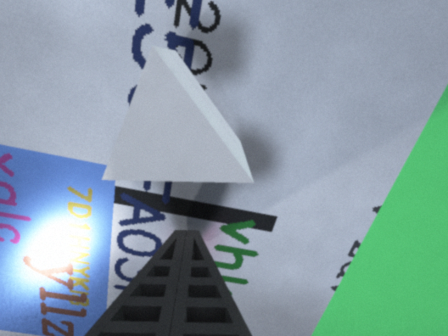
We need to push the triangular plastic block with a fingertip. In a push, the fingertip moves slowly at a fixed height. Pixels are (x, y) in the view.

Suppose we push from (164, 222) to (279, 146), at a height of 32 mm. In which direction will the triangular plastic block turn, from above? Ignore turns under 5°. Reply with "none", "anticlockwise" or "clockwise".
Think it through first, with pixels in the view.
In the view, it goes mostly right.
The center of mass is at (179, 124). Projected to the push's height, it's at (174, 133).
The push's line passes below the center of mass.
Pushing right, below the center of mass, turns it counterclockwise.
Answer: anticlockwise
